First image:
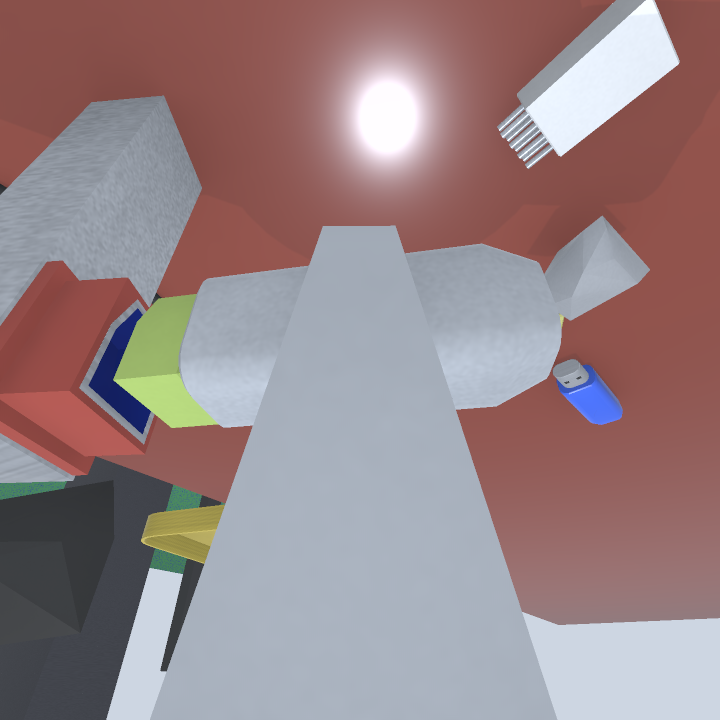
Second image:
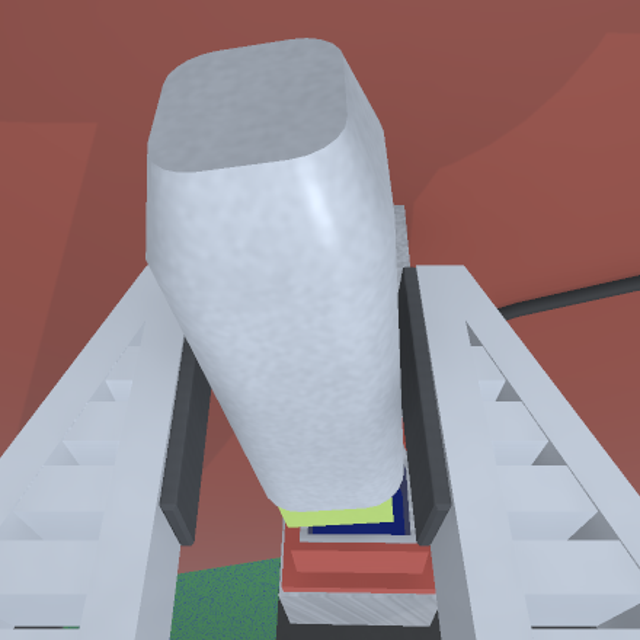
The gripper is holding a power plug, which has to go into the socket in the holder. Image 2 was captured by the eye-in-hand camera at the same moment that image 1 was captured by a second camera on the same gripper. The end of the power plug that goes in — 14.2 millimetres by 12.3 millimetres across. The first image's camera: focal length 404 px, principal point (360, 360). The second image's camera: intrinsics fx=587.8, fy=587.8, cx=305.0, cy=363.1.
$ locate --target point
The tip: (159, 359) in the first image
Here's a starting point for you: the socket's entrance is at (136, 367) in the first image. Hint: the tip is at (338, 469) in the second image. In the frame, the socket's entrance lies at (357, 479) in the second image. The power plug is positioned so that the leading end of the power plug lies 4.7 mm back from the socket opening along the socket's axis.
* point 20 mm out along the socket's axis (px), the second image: (357, 398)
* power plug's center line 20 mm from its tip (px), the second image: (316, 379)
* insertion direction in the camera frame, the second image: [0.07, 0.58, 0.81]
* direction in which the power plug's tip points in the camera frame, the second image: [0.15, 0.58, 0.80]
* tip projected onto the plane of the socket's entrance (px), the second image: (339, 485)
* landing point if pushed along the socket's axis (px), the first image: (125, 361)

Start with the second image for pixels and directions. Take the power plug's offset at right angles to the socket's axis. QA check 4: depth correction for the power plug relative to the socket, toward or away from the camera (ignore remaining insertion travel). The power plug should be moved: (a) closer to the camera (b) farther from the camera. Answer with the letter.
b

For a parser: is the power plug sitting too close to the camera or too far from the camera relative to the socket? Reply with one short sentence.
It is too close to the camera.

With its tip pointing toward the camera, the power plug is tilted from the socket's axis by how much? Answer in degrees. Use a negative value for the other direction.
0

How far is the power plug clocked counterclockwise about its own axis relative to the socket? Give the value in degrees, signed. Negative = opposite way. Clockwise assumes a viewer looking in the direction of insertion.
2
